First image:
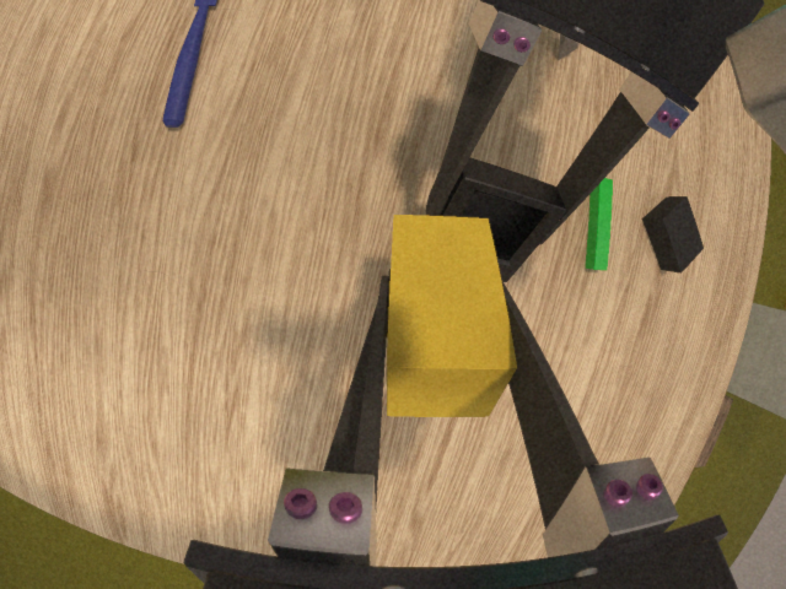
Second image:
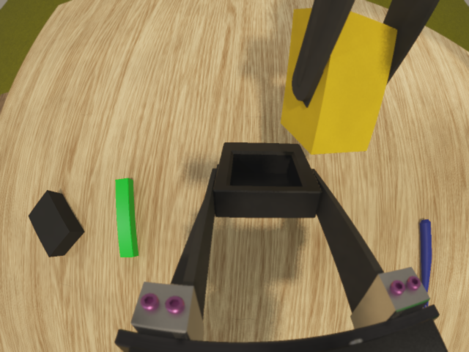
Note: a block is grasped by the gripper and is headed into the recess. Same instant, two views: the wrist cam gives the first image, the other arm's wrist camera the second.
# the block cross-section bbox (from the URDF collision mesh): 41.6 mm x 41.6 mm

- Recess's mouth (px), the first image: [495, 232]
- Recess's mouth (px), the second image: [264, 166]
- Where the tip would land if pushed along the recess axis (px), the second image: [317, 167]
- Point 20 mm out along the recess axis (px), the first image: [501, 260]
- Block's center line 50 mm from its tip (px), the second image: [338, 57]
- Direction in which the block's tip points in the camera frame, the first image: [0.02, -0.77, 0.63]
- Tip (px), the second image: [322, 136]
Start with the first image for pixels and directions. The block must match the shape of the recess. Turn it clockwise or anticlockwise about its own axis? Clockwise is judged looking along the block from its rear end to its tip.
Clockwise
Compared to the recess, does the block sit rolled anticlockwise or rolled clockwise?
Anticlockwise
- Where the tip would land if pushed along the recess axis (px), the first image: [433, 217]
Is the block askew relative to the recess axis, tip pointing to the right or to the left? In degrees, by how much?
0 degrees
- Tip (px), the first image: [437, 250]
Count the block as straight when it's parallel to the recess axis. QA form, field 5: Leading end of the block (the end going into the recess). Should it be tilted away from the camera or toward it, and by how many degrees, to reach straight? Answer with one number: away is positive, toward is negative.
-5°
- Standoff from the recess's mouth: 22.5 mm
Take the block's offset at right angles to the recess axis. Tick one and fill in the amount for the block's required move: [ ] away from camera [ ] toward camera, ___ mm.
Away from camera, 18.6 mm
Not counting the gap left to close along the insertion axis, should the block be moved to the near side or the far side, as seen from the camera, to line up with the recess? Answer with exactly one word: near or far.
far
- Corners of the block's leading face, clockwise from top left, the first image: [393, 214], [487, 218], [473, 280], [392, 278]
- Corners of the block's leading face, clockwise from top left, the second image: [280, 123], [330, 123], [366, 151], [310, 155]
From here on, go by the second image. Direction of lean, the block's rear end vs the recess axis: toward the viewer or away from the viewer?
Toward
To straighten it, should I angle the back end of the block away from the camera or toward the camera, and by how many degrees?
Away from the camera, 4 degrees
